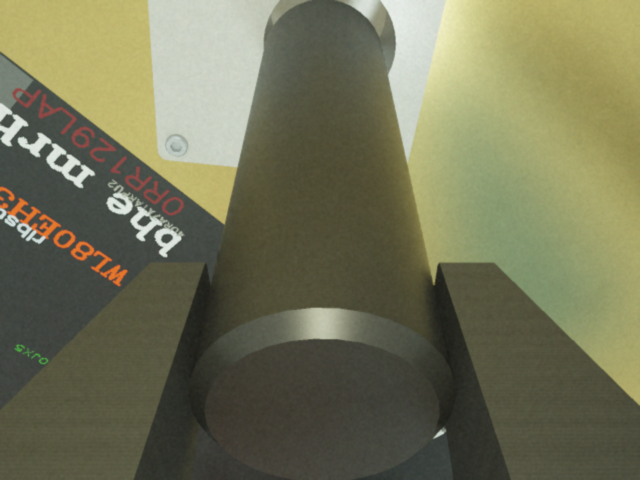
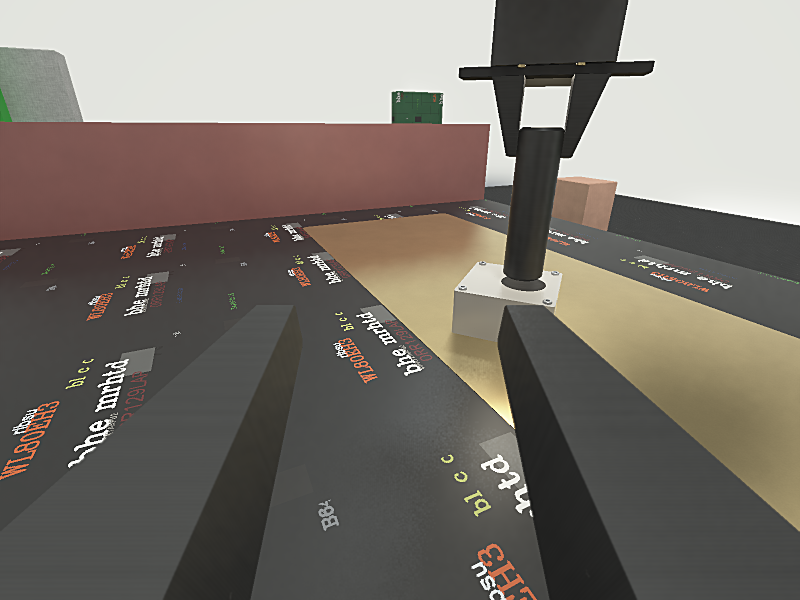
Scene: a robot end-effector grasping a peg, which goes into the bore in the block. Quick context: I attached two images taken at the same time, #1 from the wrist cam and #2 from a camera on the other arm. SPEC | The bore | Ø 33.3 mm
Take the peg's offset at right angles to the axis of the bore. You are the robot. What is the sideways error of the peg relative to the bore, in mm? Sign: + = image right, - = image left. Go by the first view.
-2 mm

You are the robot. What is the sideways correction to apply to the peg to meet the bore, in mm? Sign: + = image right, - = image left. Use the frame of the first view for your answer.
+2 mm
